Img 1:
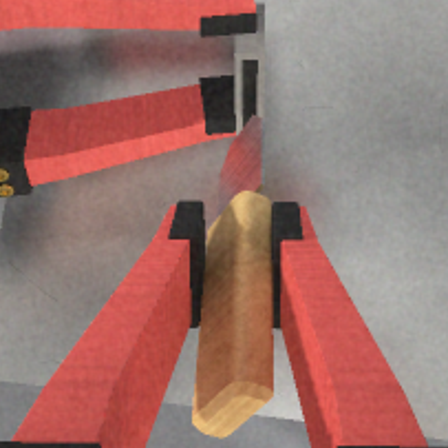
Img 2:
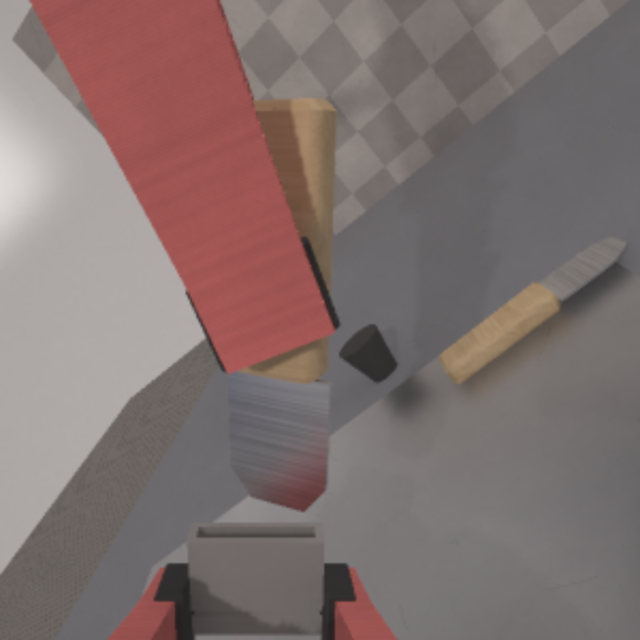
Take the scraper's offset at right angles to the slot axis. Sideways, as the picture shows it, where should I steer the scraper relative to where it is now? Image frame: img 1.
Further right
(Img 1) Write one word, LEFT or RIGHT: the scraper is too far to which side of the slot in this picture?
LEFT
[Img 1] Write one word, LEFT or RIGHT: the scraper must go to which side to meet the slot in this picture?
RIGHT
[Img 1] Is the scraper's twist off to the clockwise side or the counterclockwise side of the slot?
clockwise
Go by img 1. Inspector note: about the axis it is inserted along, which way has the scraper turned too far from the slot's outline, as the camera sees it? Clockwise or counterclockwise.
clockwise
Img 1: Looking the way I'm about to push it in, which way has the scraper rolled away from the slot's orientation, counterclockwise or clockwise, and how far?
Clockwise, 29°.
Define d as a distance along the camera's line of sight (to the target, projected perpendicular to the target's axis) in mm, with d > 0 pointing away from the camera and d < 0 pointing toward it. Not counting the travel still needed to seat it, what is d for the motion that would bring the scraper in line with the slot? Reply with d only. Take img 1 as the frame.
-5.7
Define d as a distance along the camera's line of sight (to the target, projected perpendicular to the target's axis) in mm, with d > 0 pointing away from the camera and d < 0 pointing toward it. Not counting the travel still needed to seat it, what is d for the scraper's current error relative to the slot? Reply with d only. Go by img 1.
5.7
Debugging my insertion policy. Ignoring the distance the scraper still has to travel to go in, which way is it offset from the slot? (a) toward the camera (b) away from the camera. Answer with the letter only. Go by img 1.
b
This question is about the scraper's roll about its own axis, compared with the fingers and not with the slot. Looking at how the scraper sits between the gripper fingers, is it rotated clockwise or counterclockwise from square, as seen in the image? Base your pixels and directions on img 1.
Clockwise
